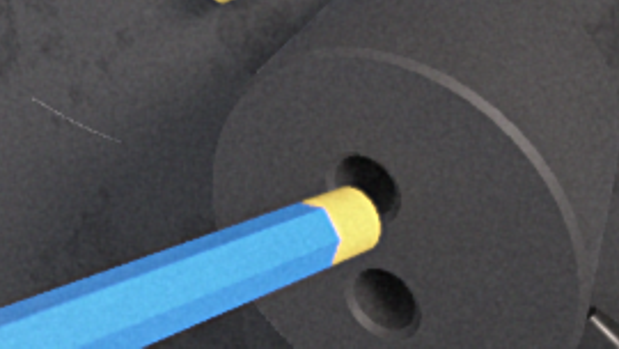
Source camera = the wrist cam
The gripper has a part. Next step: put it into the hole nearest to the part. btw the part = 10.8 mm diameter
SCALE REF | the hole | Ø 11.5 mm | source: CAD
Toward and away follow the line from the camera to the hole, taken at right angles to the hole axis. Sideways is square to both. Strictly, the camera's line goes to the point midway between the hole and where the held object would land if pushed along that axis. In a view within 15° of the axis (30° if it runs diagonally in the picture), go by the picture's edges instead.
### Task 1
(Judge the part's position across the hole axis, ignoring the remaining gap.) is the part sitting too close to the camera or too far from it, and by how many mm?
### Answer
too far from the camera, 3.3 mm
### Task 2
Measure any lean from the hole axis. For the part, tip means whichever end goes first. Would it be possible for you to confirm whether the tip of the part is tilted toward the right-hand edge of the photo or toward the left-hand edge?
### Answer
It is tilted toward the right-hand edge.
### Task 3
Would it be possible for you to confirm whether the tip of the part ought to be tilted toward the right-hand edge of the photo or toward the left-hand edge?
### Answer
It ought to be tilted toward the left-hand edge.
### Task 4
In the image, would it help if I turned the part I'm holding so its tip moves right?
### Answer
No
